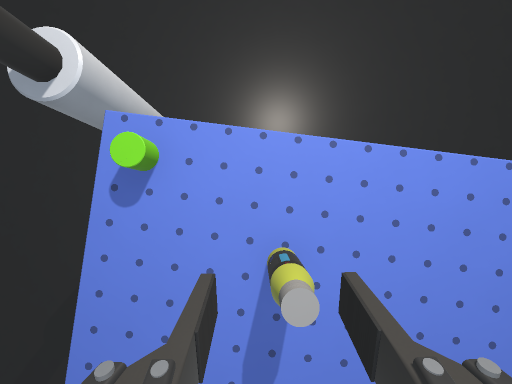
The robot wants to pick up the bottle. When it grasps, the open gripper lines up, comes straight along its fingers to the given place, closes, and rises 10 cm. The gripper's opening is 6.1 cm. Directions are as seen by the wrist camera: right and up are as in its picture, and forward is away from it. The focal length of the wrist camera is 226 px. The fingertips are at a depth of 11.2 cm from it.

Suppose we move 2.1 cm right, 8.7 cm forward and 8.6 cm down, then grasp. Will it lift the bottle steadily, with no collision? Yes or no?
No

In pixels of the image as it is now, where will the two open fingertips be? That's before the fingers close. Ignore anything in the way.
[257, 347] and [326, 346]

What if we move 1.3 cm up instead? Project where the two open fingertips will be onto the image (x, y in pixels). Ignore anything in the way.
[216, 268] and [339, 267]

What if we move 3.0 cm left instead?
[157, 294] and [279, 293]
